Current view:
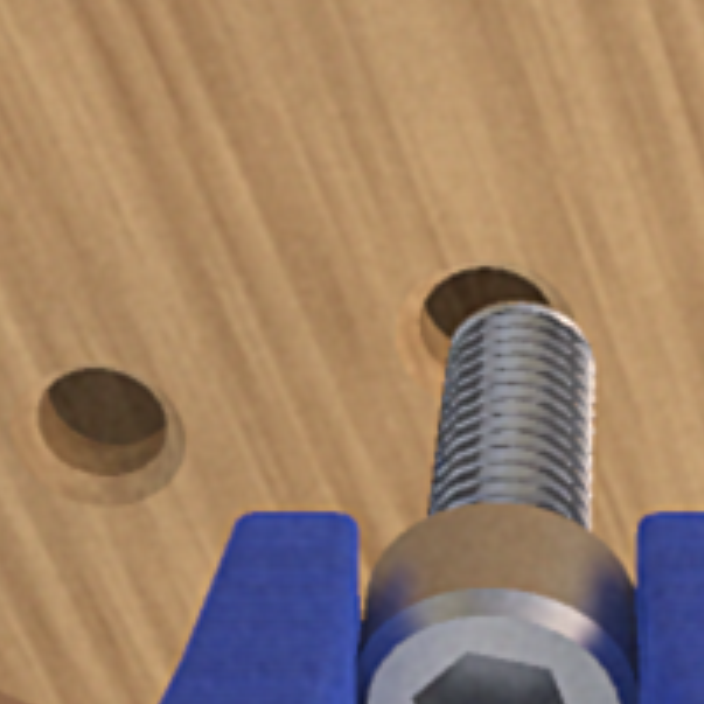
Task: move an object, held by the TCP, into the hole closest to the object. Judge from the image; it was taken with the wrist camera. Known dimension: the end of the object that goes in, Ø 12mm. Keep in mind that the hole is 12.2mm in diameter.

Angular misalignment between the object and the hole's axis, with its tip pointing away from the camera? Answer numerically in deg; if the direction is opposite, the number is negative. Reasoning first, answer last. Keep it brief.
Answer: If it were straight, the object would be seen about 34° from end-on
It's seen about 34° from end-on
Its back end leans 34 - 34 = 0°
Answer: 0

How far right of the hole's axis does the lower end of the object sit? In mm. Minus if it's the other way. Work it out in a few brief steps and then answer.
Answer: Tip at (520, 360), hole at (486, 337)
Gap along the axis ≈ 19.6 mm
Pushed straight in, it lands at (527, 232)
Its miss has a component of 34.2 px right
Scale that way ≈ 11.42 px/mm
Offset = 34.2 / 11.42 = 3.0 mm
Answer: +3.0

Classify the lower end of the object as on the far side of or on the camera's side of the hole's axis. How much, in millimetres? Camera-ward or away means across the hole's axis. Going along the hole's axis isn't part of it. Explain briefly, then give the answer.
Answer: Tip at (520, 360), hole at (486, 337)
Gap along the axis ≈ 19.6 mm
Pushed straight in, it lands at (527, 232)
Its miss has a component of 107.7 px towards the camera
Scale that way ≈ 9.67 px/mm
Offset = 107.7 / 9.67 = 11.1 mm
Answer: 11.1 mm to the camera's side
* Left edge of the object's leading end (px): (448, 355)
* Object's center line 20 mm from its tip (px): (508, 519)
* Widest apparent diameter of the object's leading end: 145 px
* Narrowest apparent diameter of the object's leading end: 120 px
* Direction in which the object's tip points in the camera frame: [0.07, -0.46, 0.89]
